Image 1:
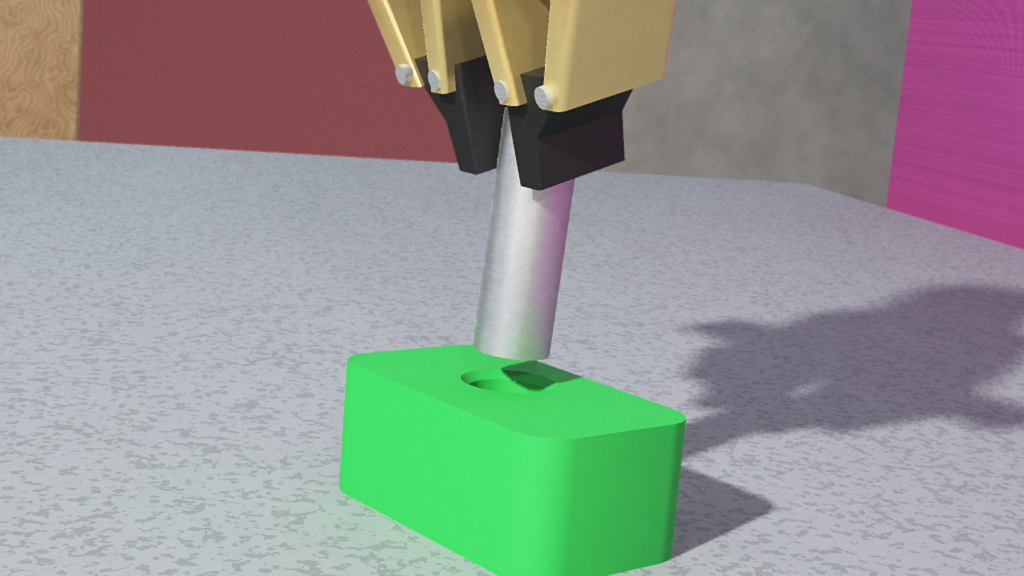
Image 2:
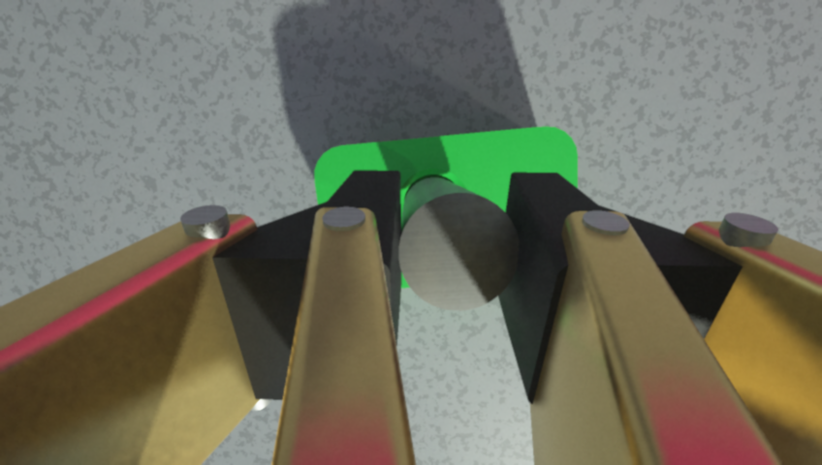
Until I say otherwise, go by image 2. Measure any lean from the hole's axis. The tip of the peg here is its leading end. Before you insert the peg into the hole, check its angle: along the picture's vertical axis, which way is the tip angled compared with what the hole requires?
Down

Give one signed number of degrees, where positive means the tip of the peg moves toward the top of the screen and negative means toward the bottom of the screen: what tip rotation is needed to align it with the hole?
3

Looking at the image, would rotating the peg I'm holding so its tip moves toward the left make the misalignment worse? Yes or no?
Yes
